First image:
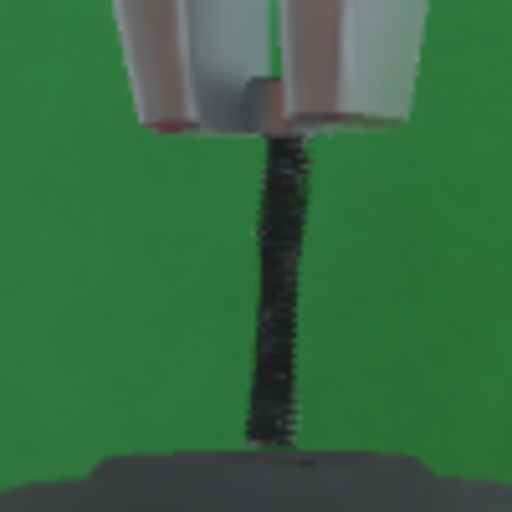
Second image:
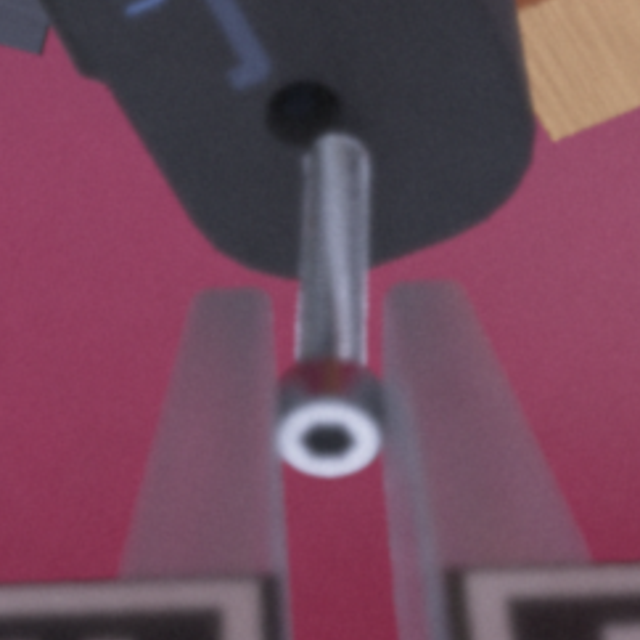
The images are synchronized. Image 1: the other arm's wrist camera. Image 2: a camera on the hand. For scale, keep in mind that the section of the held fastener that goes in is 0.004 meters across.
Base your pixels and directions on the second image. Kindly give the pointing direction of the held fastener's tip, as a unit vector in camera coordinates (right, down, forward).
[0.07, -0.72, 0.69]
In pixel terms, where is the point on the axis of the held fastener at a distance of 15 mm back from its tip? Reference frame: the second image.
[331, 320]
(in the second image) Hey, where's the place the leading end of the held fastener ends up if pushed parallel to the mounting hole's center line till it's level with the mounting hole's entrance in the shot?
[336, 148]
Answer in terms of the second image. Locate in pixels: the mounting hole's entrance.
[304, 114]
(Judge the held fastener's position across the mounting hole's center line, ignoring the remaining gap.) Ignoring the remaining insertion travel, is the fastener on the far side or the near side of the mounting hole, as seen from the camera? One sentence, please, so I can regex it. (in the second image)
It is on the far side.
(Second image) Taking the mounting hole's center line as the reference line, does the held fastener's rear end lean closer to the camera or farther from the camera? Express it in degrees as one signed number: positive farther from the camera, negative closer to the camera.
2
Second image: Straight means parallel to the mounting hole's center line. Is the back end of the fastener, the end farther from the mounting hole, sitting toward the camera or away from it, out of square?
Away from it
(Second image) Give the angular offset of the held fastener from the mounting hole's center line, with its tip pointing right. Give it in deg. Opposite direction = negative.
3
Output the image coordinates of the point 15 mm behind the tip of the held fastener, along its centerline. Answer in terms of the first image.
[282, 226]
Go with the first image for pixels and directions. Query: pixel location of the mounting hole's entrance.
[279, 464]
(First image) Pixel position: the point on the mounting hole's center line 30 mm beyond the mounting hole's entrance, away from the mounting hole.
[276, 12]
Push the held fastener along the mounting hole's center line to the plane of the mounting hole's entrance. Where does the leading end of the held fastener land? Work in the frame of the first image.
[269, 460]
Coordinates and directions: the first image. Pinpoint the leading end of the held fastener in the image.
[268, 445]
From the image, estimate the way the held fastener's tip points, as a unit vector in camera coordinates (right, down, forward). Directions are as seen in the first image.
[-0.06, 1.00, 0.07]
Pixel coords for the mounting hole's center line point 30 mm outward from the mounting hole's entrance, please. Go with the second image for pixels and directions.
[320, 447]
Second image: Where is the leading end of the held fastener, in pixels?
[336, 158]
